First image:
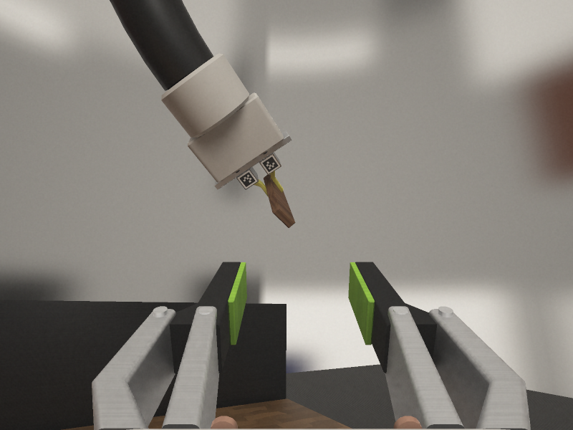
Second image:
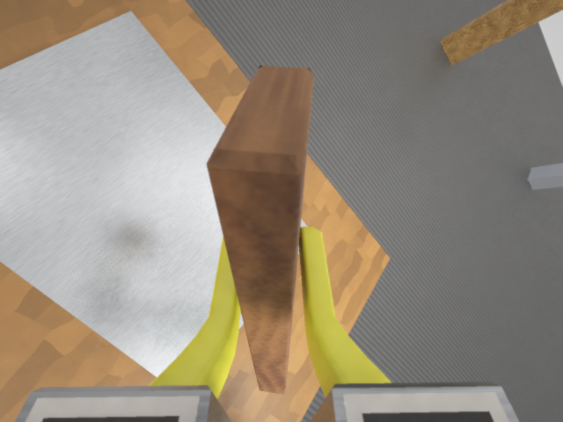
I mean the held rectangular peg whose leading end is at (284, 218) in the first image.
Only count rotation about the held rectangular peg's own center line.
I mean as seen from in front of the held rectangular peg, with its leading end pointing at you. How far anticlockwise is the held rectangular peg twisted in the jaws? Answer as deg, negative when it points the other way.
+8
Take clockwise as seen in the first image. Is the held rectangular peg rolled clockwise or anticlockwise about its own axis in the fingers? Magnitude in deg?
8° anticlockwise
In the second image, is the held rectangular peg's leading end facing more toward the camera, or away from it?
Away
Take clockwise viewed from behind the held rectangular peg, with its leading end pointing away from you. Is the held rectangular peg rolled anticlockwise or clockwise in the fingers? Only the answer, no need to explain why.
Clockwise
